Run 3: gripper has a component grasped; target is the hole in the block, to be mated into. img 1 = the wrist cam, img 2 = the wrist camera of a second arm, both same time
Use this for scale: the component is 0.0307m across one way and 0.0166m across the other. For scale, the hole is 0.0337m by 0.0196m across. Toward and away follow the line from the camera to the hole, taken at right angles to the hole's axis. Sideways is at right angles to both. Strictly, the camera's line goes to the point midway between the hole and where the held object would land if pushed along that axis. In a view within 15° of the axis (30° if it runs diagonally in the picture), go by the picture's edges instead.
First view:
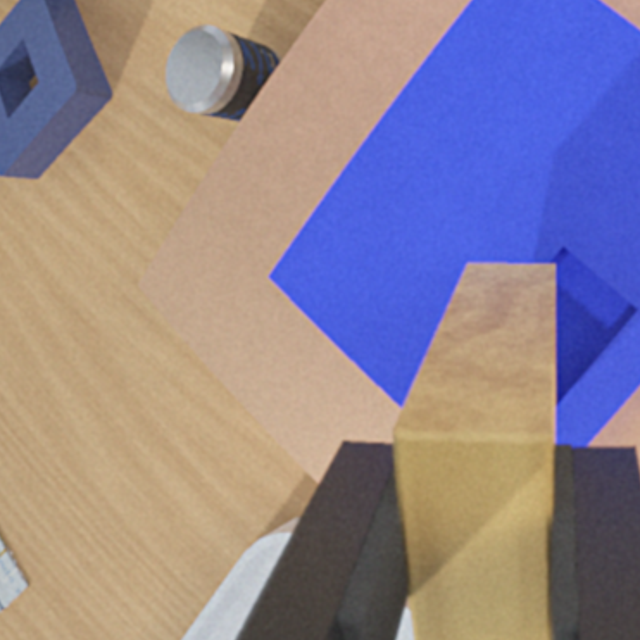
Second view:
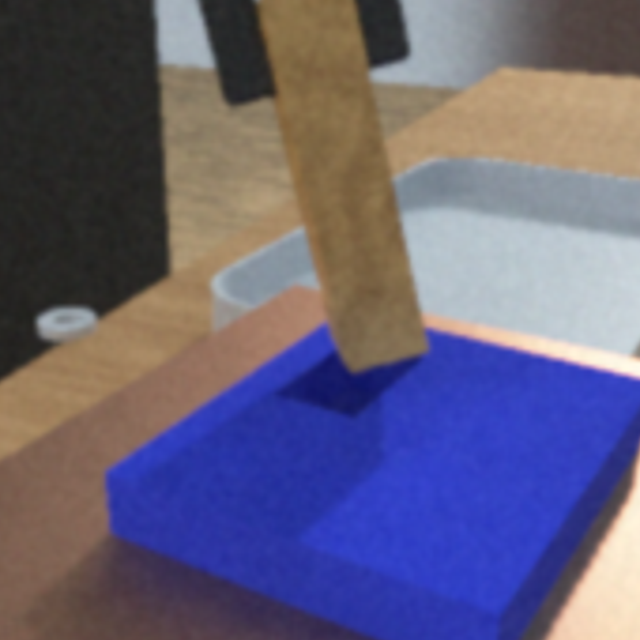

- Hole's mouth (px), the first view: (547, 341)
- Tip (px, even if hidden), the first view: (512, 339)
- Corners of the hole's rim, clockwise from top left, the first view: (562, 245), (638, 309), (533, 433), (462, 370)
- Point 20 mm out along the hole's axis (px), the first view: (520, 356)
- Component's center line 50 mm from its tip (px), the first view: (492, 460)
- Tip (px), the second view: (377, 346)
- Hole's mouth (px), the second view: (352, 375)
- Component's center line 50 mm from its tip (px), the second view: (323, 113)
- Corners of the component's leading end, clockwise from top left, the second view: (335, 340), (398, 323), (426, 353), (353, 373)
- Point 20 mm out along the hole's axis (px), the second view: (355, 290)
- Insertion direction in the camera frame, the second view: [0.00, 0.88, 0.48]
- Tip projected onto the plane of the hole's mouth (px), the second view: (376, 376)
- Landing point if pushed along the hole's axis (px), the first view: (522, 334)

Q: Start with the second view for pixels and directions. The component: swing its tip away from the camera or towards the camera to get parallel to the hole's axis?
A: Away

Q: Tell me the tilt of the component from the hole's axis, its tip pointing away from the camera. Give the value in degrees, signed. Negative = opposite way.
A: -9

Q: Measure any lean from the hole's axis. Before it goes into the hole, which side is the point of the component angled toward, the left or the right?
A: It's angled toward the right.

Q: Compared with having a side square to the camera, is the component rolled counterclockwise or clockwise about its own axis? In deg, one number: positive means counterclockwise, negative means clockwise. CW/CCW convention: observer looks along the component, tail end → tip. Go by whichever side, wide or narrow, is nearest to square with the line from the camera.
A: 6

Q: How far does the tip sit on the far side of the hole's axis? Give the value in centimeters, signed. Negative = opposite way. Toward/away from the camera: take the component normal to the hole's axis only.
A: 0.00

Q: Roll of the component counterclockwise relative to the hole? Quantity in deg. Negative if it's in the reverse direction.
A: 38

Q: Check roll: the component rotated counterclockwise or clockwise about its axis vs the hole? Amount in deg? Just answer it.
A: Counterclockwise, 38 deg
